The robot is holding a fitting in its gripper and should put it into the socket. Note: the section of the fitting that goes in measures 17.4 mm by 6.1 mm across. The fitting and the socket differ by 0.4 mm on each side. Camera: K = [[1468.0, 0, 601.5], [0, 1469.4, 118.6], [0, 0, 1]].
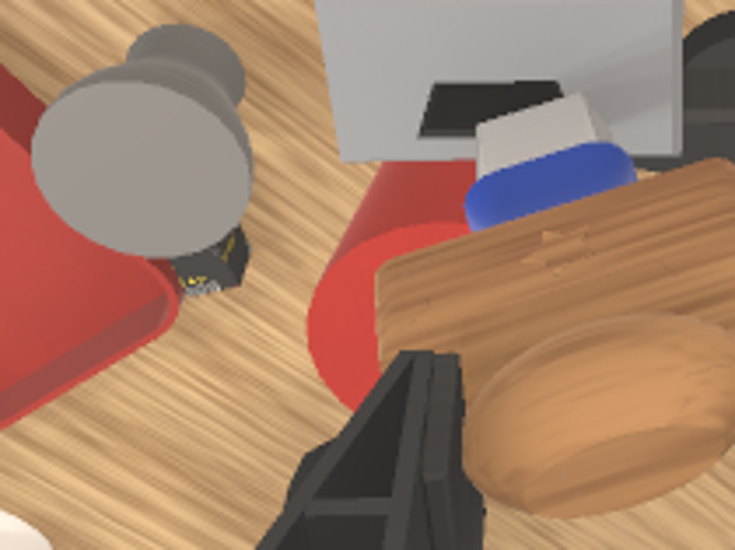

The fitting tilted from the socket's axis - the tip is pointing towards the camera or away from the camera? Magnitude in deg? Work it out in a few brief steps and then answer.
Tip at (535, 127)
50 mm back along its center line: (605, 399)
If it were straight, that would be at (519, 444)
The difference has a component of 41.8 px towards the camera
At about 7.18 px/mm, that's 41.8 / 7.18 = 5.8 mm
Its rear end leans asin(5.8 / 50) = 7° that way, so its tip points away from the camera
Answer: Away, 7°
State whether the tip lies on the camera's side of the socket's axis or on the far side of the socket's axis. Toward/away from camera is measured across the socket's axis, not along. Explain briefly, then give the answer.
Tip at (535, 127), socket at (497, 109)
Gap along the axis ≈ 1.5 mm
Pushed straight in, it lands at (535, 120)
Its miss has a component of 7.7 px away from the camera
Scale that way ≈ 6.52 px/mm
Offset = 7.7 / 6.52 = 1.2 mm
Answer: Far side
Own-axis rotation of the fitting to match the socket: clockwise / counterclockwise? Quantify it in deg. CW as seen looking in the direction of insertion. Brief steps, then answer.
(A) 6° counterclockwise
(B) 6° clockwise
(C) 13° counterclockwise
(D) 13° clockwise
Across its tip, its midline runs from (472, 146) to (597, 107)
Matched to the socket, that would run from (469, 135) to (599, 119)
So it's rolled about 13° counterclockwise
Answer: D
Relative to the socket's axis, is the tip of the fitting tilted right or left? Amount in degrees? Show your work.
Tip at (535, 127)
50 mm back along its center line: (605, 399)
If it were straight, that would be at (519, 444)
The difference has a component of 81.7 px right
At about 10.56 px/mm, that's 81.7 / 10.56 = 7.7 mm
Its rear end leans asin(7.7 / 50) = 9° that way, so its tip points left
Answer: Left, 9°
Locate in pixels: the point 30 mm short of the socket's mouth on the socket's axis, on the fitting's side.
(483, 277)
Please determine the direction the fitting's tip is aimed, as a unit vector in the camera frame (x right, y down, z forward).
[-0.17, -0.51, 0.85]
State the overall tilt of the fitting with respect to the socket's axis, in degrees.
11°
